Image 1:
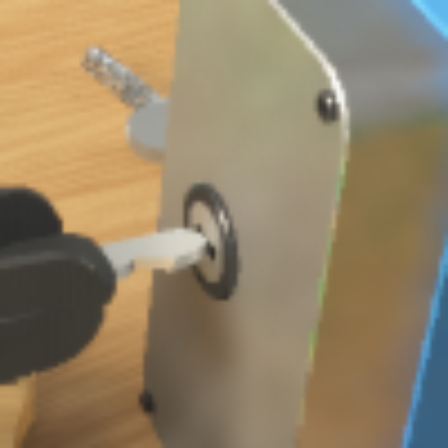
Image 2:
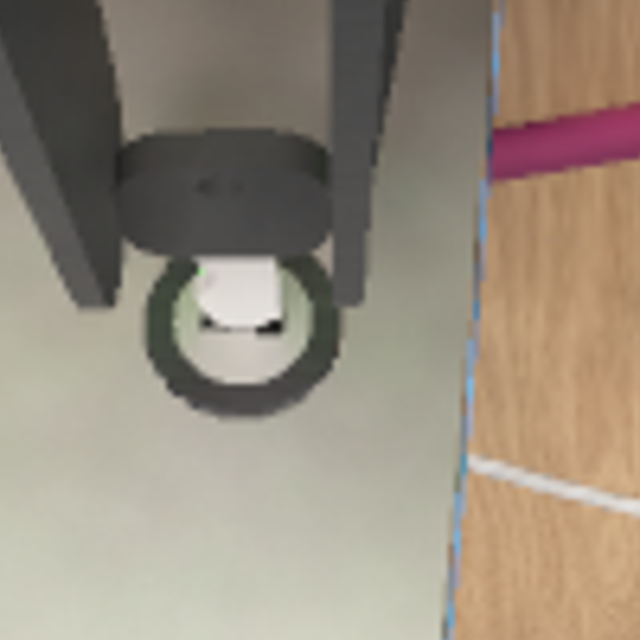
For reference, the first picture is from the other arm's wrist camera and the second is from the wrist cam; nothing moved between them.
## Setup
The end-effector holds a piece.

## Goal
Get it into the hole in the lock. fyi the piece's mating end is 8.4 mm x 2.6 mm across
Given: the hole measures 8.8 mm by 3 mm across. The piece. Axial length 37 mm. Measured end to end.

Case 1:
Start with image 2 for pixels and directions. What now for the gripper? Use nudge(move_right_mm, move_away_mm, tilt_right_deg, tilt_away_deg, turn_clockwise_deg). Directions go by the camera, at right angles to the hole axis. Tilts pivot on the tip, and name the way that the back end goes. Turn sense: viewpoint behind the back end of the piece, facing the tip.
nudge(0.1, -0.2, 0, 0, 7)
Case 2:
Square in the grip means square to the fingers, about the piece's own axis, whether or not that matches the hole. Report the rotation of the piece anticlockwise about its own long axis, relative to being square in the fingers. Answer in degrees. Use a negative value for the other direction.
0
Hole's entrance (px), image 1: (205, 242)
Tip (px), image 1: (204, 243)
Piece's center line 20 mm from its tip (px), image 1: (98, 266)
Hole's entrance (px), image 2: (242, 319)
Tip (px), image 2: (241, 317)
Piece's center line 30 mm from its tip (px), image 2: (223, 188)
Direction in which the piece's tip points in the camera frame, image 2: [-0.03, 0.37, 0.93]
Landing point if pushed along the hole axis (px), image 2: (241, 318)
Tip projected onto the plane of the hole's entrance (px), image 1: (206, 243)
